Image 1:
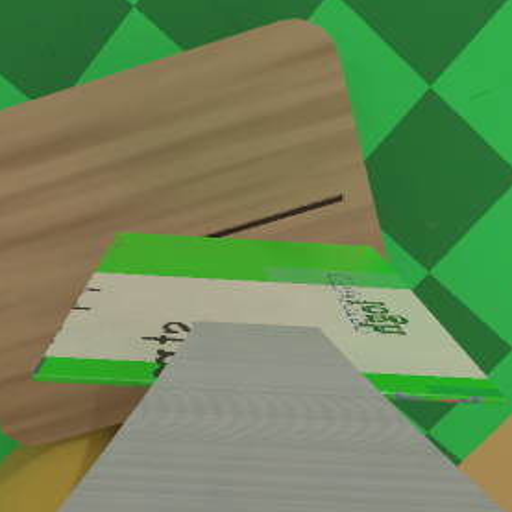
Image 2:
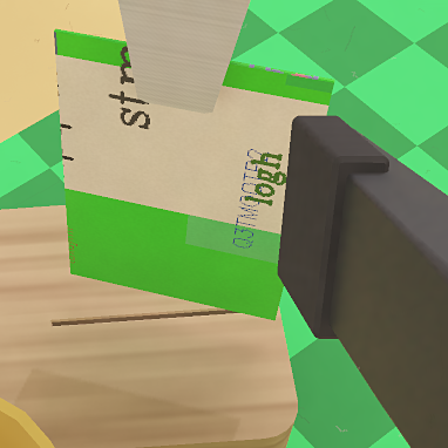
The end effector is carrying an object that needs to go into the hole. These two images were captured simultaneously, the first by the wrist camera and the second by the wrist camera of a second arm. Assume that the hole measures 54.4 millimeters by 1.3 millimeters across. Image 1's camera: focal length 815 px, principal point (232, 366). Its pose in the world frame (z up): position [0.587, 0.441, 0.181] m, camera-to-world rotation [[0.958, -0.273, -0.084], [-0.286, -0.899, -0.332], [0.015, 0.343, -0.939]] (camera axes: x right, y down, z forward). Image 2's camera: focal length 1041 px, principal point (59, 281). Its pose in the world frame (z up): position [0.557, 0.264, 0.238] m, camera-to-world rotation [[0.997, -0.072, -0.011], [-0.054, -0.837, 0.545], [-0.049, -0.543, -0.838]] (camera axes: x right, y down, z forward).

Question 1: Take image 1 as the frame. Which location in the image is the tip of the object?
(246, 241)
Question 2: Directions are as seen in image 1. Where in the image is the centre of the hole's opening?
(225, 233)
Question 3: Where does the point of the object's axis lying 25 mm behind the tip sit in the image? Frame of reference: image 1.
(250, 268)
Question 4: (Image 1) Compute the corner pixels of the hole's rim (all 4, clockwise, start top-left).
(115, 263), (337, 196), (338, 202), (116, 268)
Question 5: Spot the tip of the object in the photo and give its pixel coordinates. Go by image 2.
(171, 295)
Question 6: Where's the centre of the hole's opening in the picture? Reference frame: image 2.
(153, 316)
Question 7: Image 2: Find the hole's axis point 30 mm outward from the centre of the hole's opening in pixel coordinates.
(156, 252)
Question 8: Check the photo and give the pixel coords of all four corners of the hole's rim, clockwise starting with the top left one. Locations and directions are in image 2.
(55, 321), (250, 307), (251, 311), (55, 325)
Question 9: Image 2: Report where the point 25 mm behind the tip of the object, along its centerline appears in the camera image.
(175, 240)
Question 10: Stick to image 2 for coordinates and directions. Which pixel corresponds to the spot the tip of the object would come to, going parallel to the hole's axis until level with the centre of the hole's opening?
(169, 317)
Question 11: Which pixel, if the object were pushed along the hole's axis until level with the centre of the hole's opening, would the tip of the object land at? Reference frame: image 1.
(244, 231)
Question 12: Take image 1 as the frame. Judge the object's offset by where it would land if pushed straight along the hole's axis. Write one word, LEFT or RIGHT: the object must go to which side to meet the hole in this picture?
LEFT
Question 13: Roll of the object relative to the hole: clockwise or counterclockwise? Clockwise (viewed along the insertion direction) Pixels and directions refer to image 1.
Clockwise
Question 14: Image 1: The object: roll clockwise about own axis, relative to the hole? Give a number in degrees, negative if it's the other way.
20
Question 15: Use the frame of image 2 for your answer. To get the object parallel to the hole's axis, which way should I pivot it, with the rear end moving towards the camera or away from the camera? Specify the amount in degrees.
0 degrees
